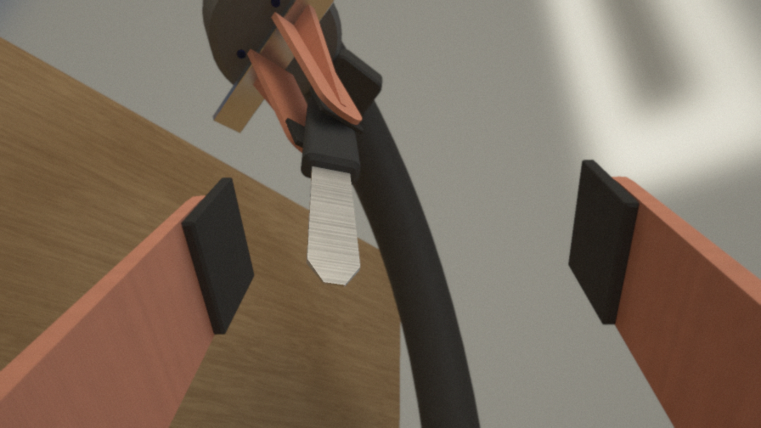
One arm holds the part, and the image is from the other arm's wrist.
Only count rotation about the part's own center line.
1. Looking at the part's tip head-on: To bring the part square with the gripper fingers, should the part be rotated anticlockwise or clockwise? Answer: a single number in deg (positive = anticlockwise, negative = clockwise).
-25.0
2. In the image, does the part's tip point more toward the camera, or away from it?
Toward
